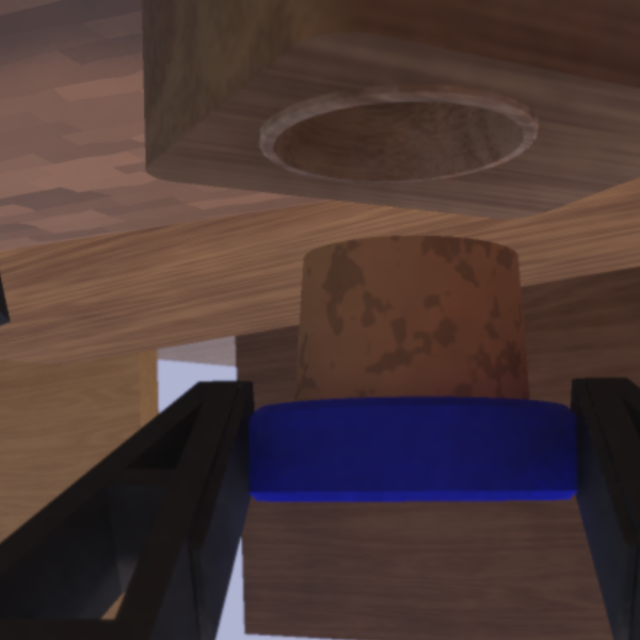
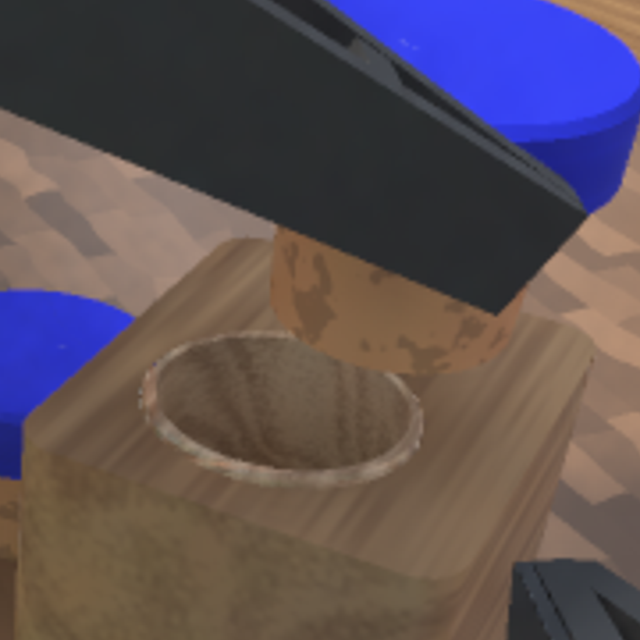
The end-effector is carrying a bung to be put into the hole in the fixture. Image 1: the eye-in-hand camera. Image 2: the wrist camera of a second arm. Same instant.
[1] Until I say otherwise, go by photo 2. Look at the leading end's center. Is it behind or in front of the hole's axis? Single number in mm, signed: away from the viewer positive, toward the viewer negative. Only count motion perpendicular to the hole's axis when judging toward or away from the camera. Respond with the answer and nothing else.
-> 3.6

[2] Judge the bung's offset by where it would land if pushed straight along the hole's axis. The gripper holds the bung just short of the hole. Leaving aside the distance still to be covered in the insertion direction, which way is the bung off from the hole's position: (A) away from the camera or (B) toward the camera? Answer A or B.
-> A

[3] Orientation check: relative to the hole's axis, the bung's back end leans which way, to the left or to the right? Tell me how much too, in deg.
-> right, 1°

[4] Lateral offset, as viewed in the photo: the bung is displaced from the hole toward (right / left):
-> Right

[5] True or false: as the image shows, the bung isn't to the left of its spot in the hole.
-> True

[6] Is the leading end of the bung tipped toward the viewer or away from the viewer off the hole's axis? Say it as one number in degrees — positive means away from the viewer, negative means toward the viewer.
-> 2

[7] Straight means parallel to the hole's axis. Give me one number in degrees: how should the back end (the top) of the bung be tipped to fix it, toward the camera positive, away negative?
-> -2°

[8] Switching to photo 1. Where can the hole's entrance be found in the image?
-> (398, 145)

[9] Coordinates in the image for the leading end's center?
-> (410, 259)

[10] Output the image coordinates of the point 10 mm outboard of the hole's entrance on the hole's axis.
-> (402, 235)

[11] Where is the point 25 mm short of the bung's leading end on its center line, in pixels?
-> (412, 473)

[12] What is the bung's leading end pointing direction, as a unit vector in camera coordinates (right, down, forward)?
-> [-0.01, -1.00, 0.08]

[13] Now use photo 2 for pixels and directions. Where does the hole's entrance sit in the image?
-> (282, 399)

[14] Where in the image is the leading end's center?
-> (390, 308)

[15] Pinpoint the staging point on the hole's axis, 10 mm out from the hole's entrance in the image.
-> (296, 315)

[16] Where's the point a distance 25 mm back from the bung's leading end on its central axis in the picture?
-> (439, 75)

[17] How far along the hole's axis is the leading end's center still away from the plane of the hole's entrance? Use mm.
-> 10.6 mm

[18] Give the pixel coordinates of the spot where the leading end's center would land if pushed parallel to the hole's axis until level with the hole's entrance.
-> (373, 396)

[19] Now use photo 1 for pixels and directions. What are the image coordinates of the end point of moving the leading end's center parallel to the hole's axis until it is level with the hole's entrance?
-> (406, 171)

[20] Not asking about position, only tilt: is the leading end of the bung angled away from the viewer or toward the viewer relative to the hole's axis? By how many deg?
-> 0°

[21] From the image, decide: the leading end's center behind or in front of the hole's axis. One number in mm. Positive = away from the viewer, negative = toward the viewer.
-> 10.0
